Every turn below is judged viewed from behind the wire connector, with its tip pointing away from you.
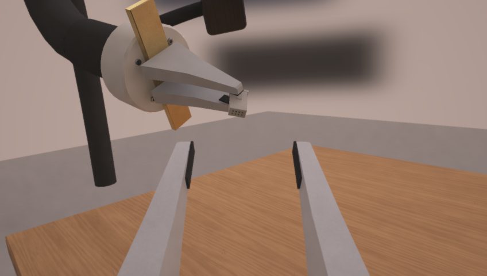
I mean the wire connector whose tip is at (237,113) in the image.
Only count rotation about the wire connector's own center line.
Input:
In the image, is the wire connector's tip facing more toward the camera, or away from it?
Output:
toward
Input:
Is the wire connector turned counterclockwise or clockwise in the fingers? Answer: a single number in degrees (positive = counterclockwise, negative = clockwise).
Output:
20
